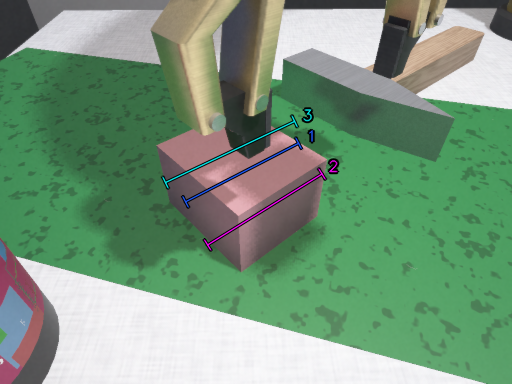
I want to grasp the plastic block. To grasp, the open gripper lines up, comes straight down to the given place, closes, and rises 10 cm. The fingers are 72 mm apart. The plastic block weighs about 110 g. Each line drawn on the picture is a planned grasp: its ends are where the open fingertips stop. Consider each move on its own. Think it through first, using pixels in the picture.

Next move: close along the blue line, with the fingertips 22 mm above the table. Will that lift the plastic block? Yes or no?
Open fingertips: [185, 201] and [298, 143]
Way in: clear.
The fingers overlap it by 16 mm from their tips.
Width at the pads: 51 mm
Once gripped, the pads press on it head-on.
Weight: about 110 g
Center of mass: [240, 182], 3 mm horizontally from the middle of where it's gripped
The pads can hold that.
Answer: Yes

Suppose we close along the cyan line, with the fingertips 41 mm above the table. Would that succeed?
Open fingertips: [165, 182] and [294, 121]
Way in: clear.
Between the pads: nothing. They close 3 mm short of it.
Answer: No
